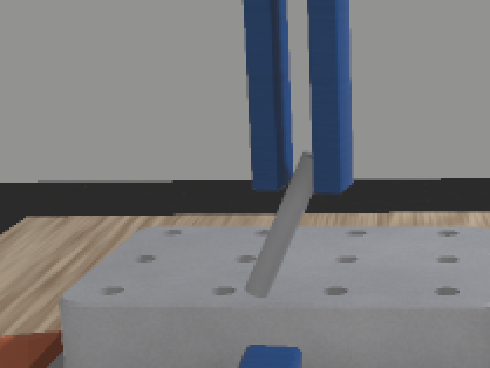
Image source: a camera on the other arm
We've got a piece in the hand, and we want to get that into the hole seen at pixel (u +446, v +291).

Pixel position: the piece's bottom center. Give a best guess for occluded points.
(256, 291)
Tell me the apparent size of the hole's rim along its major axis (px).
26 px
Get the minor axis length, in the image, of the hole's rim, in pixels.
8 px
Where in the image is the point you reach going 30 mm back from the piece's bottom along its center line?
(307, 174)
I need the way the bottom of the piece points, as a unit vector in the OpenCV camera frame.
[-0.42, 0.86, 0.27]
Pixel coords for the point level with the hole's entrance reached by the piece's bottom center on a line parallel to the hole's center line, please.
(256, 306)
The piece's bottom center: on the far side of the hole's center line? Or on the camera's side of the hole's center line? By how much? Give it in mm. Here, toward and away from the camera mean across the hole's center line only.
camera's side, 6.2 mm
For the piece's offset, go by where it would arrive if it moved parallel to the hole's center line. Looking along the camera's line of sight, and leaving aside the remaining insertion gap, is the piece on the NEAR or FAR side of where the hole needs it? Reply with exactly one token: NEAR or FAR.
NEAR
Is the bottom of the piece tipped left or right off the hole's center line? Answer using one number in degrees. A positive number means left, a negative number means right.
24.1
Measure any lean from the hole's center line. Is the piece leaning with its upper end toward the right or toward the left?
Its upper end is leaning toward the right.
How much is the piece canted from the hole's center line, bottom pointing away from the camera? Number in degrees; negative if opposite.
6.2
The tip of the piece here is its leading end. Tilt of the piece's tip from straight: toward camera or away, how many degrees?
Away, 6.2°
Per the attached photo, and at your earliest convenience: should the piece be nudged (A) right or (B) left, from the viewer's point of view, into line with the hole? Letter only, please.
A
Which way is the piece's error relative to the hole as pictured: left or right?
Left
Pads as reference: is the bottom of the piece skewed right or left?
left
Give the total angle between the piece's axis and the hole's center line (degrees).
24.9 degrees
